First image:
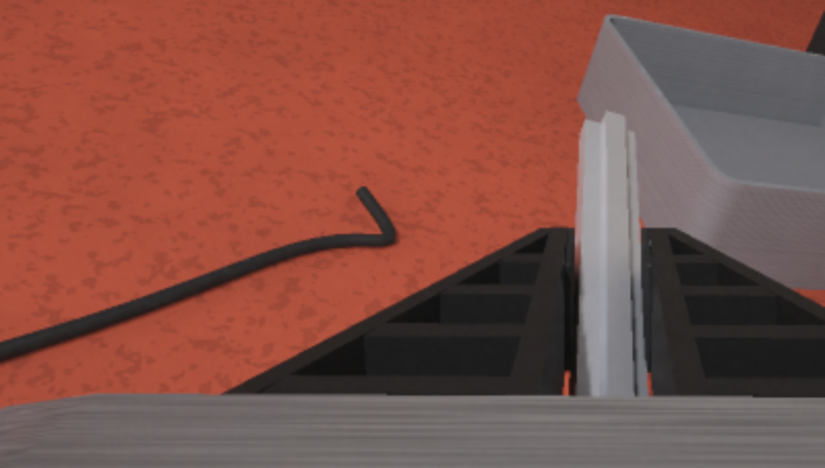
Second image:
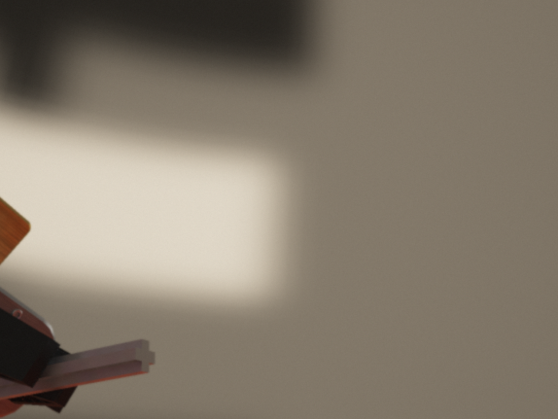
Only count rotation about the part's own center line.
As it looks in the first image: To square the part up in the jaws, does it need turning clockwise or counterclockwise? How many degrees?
18° counterclockwise

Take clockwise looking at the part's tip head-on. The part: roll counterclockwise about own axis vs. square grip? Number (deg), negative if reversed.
18

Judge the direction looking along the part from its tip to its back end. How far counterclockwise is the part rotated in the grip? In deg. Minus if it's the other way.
18

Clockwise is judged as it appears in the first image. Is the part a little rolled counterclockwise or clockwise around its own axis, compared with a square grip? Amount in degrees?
18° clockwise
